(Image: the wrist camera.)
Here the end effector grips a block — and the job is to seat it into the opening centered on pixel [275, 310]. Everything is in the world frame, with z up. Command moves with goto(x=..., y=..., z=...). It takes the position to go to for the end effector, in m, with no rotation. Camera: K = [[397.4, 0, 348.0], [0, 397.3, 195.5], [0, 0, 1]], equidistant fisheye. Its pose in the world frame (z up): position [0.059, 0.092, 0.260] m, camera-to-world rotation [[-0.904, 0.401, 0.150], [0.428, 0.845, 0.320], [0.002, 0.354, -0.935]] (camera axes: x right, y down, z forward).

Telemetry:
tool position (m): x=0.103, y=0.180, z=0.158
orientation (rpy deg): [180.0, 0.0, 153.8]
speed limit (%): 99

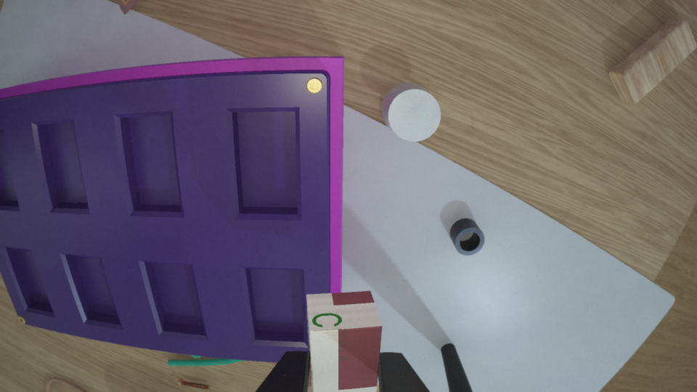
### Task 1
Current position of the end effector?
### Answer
x=0.103, y=0.180, z=0.158
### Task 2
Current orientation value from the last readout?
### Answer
[180.0, 0.0, 153.8]
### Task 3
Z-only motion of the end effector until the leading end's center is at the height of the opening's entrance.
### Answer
goto(x=0.103, y=0.180, z=0.117)
